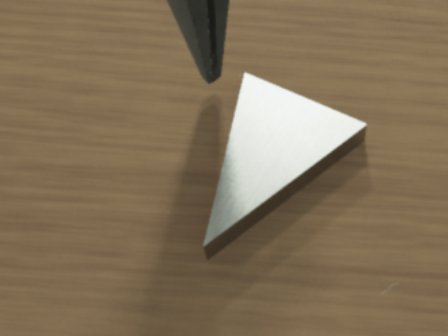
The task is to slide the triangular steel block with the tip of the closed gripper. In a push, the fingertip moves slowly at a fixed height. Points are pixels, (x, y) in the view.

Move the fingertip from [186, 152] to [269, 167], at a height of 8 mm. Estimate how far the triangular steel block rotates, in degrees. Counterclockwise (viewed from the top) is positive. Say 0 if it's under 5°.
23
